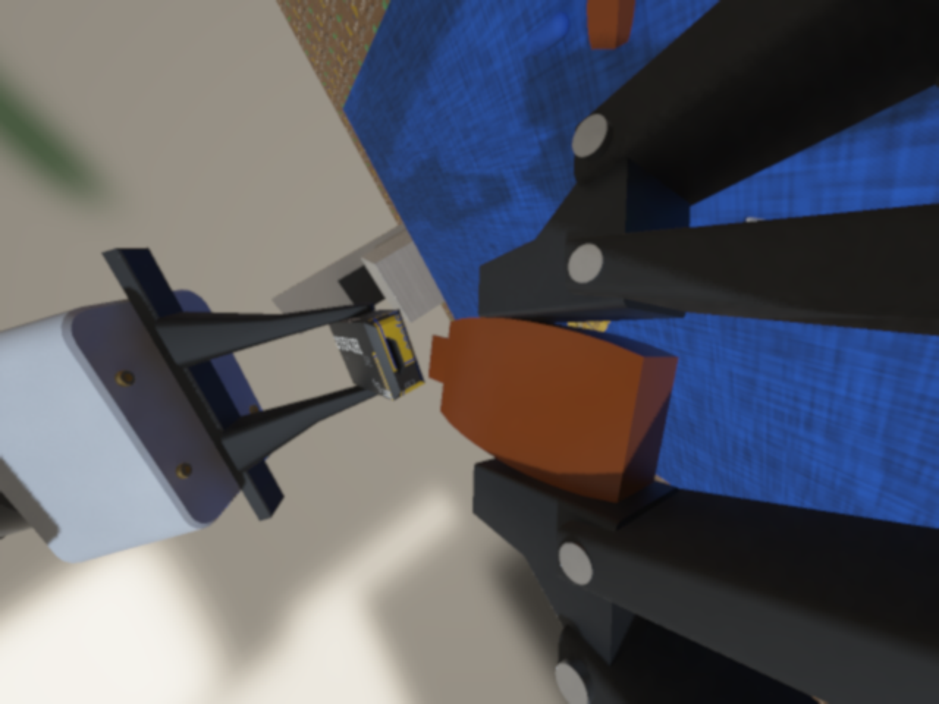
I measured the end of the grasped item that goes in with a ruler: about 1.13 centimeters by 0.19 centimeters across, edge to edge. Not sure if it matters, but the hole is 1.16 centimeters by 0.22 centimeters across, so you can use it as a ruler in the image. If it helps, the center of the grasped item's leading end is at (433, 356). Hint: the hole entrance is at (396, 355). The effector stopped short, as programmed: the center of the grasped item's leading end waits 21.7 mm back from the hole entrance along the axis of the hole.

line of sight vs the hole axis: 27 degrees
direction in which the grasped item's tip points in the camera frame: [-0.64, -0.17, 0.75]
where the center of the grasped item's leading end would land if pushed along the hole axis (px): (395, 349)

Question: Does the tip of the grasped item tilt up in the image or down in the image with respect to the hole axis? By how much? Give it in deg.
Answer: 5 degrees up

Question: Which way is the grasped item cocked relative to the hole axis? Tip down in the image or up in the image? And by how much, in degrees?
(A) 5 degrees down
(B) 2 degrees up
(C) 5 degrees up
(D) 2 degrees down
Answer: C

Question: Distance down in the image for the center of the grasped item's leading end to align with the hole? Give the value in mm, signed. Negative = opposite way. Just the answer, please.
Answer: 1.5

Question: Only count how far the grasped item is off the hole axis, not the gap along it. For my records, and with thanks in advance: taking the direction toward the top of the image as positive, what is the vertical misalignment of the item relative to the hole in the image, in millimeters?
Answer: +1.5 mm

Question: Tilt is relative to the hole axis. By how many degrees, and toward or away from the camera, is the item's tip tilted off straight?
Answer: 3 degrees, toward the camera.

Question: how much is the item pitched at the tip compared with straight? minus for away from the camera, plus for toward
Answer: +3°

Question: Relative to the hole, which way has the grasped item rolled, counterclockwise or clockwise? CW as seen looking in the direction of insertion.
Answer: clockwise

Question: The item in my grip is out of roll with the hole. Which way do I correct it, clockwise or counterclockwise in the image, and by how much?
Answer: Counterclockwise, by 24°.
